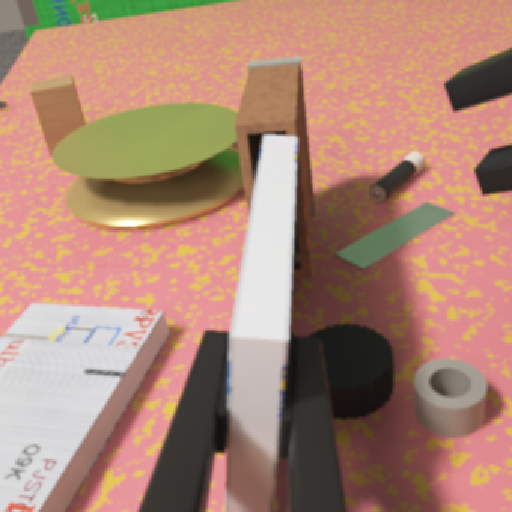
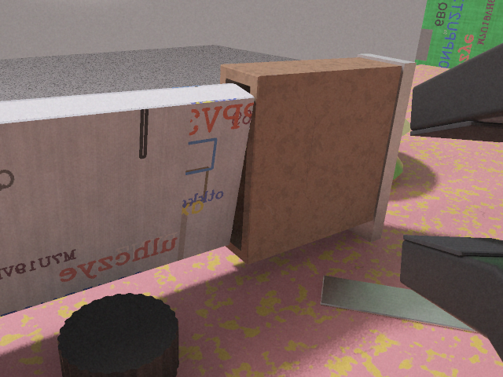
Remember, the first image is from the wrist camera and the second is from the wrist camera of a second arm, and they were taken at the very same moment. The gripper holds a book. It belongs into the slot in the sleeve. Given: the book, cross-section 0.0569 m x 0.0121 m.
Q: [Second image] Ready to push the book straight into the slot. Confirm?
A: Not yet. Roll the book 10° counterclockwise, as seen from its tail end. Then push it straight in.
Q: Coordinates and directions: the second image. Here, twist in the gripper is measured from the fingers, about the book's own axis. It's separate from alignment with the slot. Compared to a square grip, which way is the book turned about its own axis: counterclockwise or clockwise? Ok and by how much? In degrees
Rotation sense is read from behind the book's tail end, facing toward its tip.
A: 0°
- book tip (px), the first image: (275, 207)
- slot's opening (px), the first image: (275, 205)
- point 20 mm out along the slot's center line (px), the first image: (272, 232)
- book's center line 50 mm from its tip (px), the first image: (268, 284)
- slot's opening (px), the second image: (233, 168)
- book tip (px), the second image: (231, 169)
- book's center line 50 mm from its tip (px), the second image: (82, 200)
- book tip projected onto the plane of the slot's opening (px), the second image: (233, 169)
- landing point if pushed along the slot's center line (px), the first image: (275, 206)
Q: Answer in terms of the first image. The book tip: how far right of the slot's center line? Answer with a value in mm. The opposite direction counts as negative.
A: 0.0
